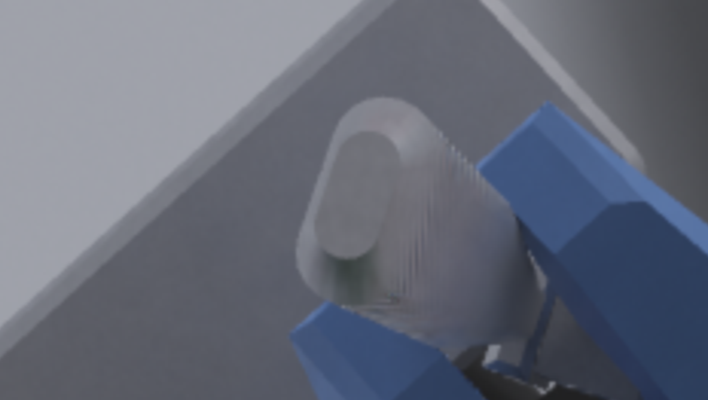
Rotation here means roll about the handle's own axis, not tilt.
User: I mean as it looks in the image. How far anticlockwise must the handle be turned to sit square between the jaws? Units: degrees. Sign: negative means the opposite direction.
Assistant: -29
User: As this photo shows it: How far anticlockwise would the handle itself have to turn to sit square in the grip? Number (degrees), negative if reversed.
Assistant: -29
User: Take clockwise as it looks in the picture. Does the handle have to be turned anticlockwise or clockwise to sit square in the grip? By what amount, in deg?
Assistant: clockwise, 29 deg
